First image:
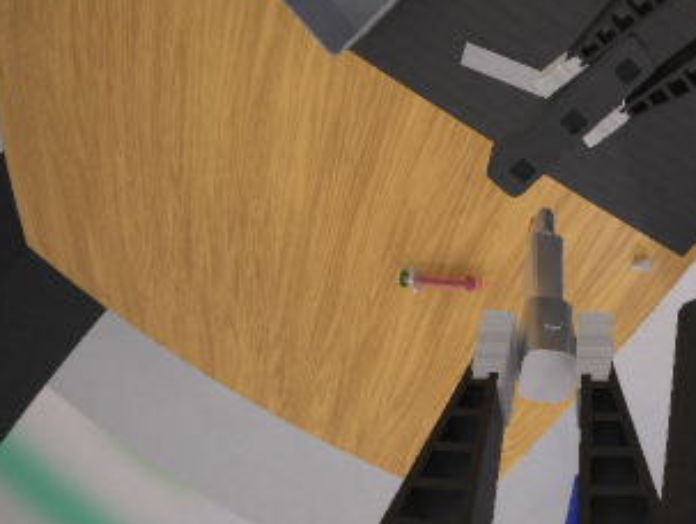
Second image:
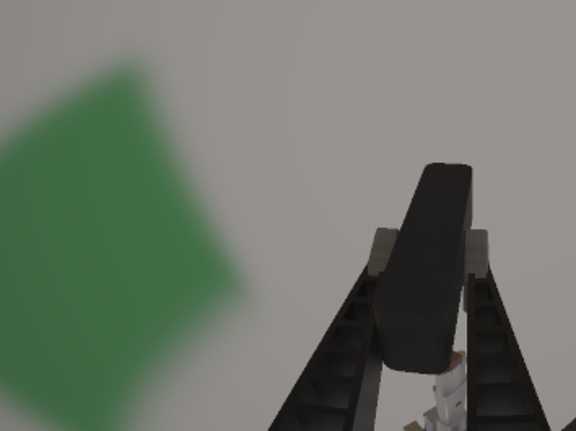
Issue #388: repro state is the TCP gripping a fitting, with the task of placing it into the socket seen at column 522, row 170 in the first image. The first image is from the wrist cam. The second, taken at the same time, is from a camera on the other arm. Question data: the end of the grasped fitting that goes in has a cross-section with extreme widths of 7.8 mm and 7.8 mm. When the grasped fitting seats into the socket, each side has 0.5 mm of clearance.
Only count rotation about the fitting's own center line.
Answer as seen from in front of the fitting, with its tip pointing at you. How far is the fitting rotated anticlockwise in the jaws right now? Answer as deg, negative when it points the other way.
+13
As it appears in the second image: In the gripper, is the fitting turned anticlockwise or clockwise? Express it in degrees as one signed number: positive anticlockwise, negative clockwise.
+13
